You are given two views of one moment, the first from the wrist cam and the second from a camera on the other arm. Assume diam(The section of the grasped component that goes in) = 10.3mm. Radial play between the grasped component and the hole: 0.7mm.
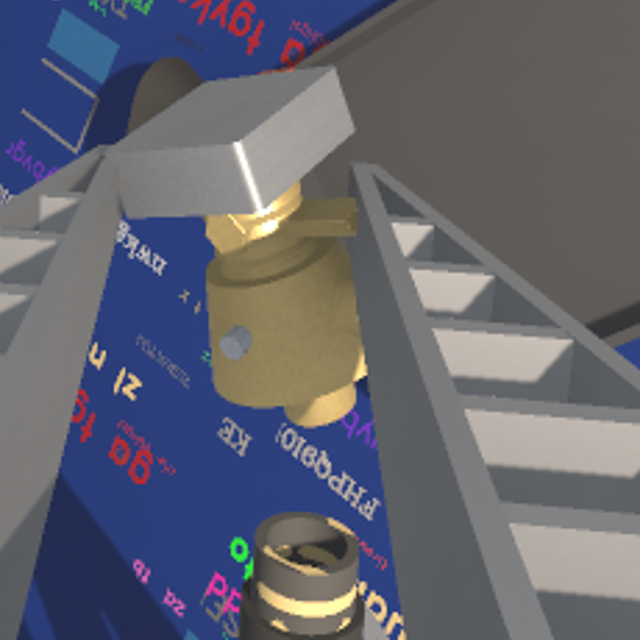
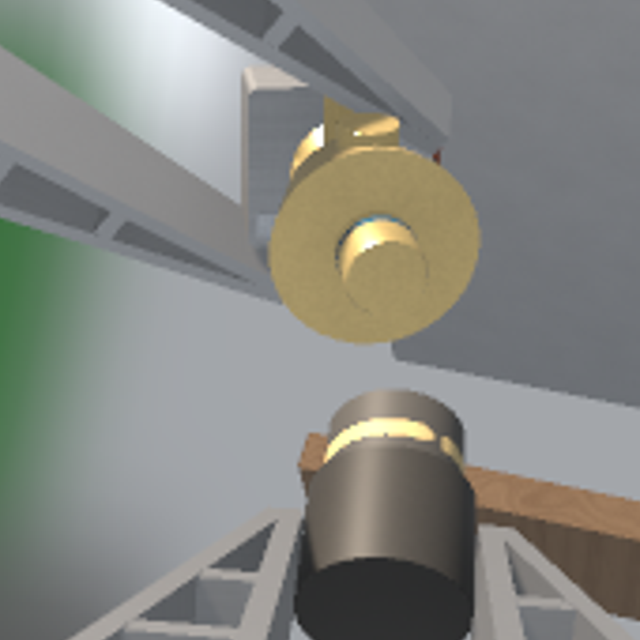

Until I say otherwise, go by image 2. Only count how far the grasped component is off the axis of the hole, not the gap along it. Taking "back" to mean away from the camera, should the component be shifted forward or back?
back
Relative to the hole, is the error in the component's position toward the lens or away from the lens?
Toward the lens
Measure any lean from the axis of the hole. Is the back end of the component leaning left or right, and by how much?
Left, 13°
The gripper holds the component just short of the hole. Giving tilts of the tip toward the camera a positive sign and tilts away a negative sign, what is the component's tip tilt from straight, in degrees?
+18°
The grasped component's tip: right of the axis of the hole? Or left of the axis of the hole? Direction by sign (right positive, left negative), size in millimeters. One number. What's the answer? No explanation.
-2.6
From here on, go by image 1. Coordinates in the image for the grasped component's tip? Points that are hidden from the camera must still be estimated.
(322, 406)
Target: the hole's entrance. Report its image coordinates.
(307, 541)
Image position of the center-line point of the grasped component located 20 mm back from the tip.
(277, 277)
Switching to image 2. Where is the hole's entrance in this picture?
(396, 436)
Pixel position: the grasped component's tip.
(387, 278)
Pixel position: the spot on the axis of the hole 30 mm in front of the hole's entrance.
(411, 255)
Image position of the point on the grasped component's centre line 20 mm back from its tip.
(359, 212)
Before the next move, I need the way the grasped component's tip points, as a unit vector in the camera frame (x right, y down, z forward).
[0.15, 0.44, -0.88]
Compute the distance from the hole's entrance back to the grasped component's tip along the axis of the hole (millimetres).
23.1
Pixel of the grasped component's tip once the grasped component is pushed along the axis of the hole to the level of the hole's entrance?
(374, 420)
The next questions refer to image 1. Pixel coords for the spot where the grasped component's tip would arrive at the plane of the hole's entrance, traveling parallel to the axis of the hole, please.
(310, 556)
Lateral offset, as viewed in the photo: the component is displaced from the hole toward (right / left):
Right
